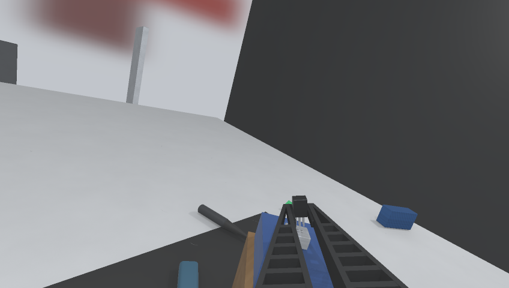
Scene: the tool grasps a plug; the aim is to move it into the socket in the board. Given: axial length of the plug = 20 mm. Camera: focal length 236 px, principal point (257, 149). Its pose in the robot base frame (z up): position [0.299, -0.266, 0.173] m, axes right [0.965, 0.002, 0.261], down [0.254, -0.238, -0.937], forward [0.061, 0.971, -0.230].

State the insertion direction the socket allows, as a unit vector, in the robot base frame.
[0.00, 0.00, -1.00]

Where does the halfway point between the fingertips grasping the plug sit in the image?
(298, 206)

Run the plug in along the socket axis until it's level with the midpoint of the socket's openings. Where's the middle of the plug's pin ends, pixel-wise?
(297, 230)

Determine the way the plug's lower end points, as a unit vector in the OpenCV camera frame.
[0.04, 0.96, 0.27]

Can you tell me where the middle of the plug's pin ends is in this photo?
(299, 225)

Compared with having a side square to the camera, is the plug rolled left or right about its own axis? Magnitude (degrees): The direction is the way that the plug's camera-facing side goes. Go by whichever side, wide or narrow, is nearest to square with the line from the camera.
Unclear from this view: probably between 10° left and 38° right. A closer look or another angle would help.

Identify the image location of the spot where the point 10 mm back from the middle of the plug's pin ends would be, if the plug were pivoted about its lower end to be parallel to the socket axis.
(304, 211)

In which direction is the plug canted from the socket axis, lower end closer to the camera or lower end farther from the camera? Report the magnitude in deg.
8° farther

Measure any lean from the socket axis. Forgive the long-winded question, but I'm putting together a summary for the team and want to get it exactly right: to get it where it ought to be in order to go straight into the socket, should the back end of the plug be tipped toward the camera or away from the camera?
Away

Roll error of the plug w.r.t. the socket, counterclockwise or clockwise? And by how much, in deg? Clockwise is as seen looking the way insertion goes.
Unclear from this view: somewhere between 39° clockwise and 9° counterclockwise. I'd look again from closer, or from another side.

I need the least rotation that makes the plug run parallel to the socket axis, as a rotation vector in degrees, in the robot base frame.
[-2, 18, 0]

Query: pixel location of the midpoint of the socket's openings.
(297, 230)

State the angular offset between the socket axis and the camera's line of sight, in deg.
62

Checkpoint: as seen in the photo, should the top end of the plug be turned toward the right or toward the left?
right

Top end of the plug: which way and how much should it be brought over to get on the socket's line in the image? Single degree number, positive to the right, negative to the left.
16°

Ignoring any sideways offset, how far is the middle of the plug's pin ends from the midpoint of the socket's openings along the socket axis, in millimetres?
4.3 mm

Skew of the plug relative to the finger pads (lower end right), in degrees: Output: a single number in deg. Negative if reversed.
0
